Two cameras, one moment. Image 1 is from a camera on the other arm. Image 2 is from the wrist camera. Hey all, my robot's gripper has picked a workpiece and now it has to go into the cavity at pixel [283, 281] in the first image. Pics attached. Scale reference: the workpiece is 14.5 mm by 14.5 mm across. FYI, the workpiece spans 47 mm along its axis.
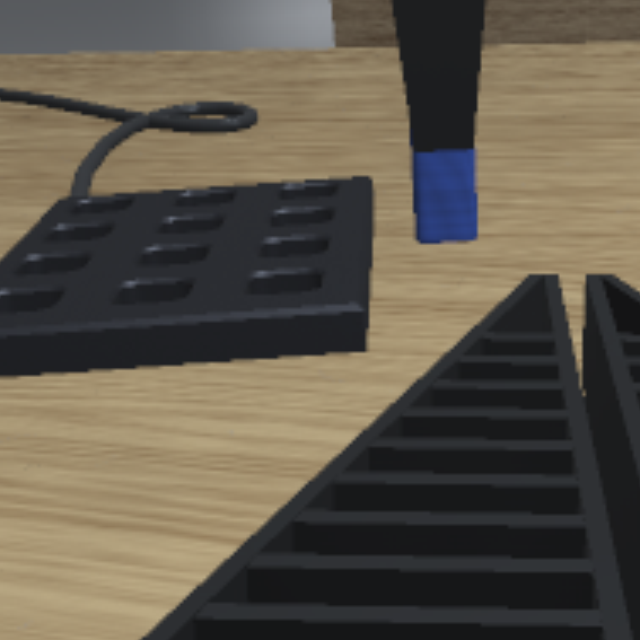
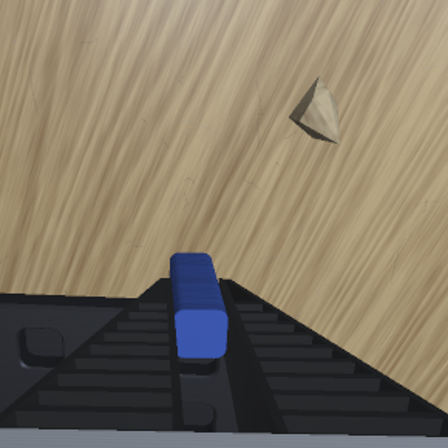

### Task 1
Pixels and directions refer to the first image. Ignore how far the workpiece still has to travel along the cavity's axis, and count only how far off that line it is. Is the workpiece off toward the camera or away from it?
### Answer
away
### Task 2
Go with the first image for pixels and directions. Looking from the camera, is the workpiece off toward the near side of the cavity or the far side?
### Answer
Far side
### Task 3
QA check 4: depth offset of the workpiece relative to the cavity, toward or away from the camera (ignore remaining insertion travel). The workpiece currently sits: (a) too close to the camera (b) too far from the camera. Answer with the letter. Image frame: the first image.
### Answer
b
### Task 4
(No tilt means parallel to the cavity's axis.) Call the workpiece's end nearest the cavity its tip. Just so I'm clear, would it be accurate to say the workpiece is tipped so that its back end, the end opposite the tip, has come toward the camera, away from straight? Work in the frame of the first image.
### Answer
Yes
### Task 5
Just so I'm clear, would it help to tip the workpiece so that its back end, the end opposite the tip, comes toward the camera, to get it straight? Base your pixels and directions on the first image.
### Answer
No
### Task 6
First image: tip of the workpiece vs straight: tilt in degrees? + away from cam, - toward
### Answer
+4°
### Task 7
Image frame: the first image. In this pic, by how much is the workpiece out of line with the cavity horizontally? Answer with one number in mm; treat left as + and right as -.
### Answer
-38.6 mm
